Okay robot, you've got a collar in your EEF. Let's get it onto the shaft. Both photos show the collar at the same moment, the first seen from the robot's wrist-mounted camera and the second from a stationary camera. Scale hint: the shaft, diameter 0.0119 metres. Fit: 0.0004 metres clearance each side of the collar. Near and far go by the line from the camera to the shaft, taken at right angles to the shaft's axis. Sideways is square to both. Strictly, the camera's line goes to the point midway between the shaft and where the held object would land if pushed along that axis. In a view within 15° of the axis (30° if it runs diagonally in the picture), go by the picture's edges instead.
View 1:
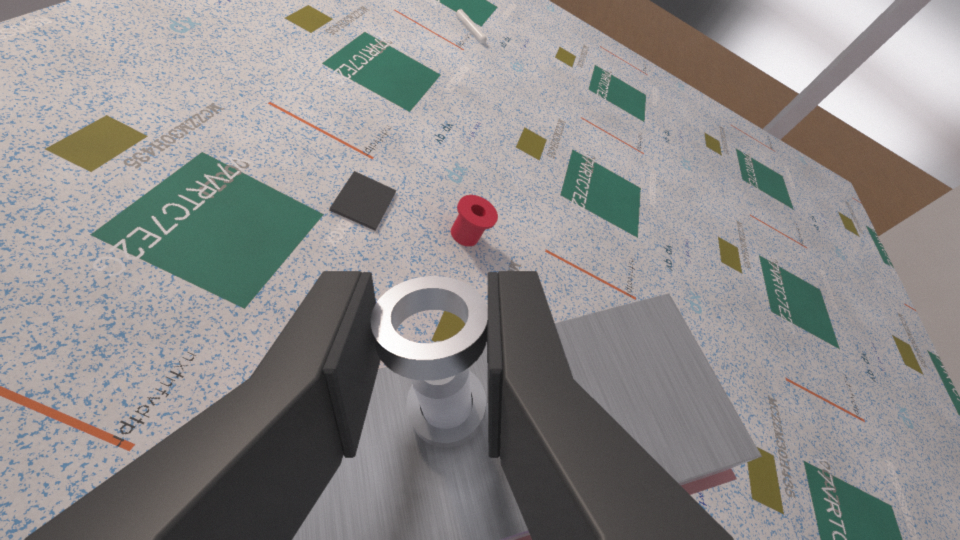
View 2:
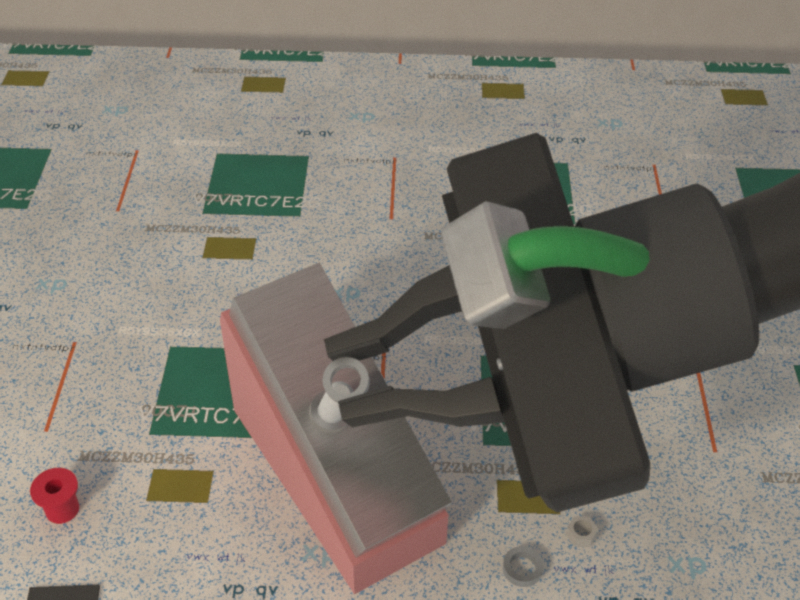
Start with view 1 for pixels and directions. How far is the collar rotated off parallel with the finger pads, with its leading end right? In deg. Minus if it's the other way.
0

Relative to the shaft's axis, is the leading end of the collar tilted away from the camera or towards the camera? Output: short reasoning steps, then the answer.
Leading end at (431, 336)
10 mm back along its center line: (427, 292)
If it were straight, that would be at (425, 308)
The difference has a component of 16.8 px away from the camera
At about 5.72 px/mm, that's 16.8 / 5.72 = 2.9 mm
Its tail end leans asin(2.9 / 10) = 17° that way, so its leading end points towards the camera
So: towards

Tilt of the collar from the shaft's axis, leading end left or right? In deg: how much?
left, 5°
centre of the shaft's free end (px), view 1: (438, 365)
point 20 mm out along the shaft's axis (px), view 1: (428, 319)
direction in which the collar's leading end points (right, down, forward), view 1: [0.00, 0.76, 0.65]
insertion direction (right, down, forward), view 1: [0.00, 0.53, 0.85]
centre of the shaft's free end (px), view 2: (340, 393)
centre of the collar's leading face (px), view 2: (347, 382)
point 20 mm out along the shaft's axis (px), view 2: (349, 377)
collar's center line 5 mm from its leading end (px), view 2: (345, 379)
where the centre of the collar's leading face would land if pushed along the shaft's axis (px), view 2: (341, 393)
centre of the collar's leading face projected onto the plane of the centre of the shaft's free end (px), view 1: (438, 365)

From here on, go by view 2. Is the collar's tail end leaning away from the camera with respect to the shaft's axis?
no

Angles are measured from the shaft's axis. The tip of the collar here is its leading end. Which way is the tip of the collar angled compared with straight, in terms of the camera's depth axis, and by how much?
Away from the camera, 12°
